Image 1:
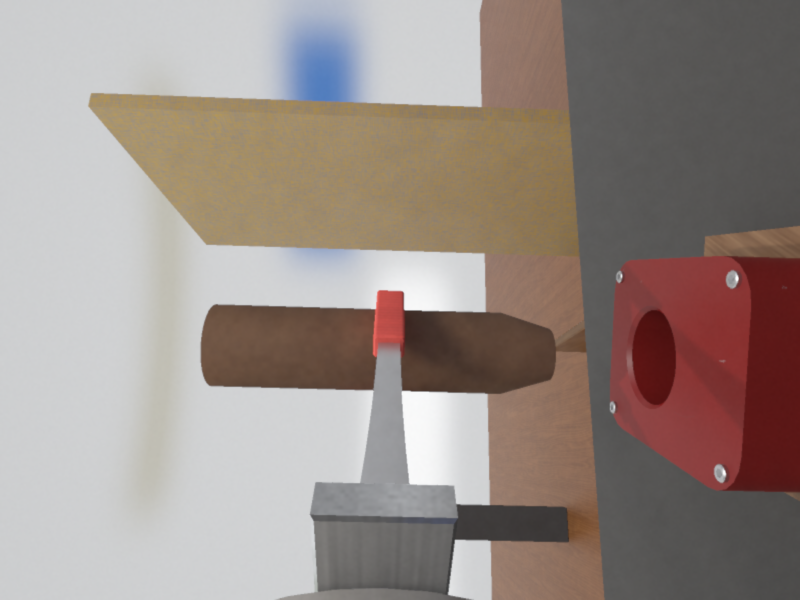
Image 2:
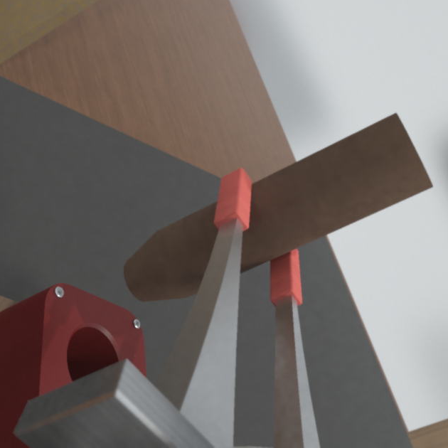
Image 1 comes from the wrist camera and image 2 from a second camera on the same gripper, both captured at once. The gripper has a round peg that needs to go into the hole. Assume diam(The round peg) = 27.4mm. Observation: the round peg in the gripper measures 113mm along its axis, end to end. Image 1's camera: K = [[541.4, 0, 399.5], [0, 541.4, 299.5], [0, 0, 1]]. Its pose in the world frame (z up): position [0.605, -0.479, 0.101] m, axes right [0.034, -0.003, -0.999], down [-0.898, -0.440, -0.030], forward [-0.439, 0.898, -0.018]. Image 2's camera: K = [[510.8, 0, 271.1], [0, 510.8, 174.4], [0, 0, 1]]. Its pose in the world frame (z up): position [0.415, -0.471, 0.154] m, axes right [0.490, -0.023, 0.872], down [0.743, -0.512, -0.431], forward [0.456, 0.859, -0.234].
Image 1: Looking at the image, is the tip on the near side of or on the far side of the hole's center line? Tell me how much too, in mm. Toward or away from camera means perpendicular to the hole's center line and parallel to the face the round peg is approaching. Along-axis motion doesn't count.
24 mm to the far side

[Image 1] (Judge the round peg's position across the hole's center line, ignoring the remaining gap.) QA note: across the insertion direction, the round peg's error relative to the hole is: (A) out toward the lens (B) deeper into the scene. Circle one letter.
B

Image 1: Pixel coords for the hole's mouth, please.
(649, 356)

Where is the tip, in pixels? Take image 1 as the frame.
(548, 354)

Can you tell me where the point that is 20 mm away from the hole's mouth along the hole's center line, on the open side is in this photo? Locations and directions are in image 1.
(582, 355)

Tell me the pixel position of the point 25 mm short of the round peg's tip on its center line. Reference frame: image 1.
(474, 352)

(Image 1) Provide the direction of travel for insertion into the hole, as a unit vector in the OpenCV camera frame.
[1.00, 0.03, 0.02]

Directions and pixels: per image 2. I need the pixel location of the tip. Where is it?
(138, 279)

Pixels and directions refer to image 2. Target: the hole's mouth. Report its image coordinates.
(97, 362)

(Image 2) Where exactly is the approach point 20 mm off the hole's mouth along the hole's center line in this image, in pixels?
(141, 343)

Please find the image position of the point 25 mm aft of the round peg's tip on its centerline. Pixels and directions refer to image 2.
(193, 254)

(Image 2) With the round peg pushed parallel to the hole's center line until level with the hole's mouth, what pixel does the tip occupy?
(90, 302)

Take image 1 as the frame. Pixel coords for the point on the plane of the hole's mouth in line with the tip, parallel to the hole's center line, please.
(616, 356)

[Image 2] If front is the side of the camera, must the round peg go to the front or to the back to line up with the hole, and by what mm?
To the front, 9 mm.
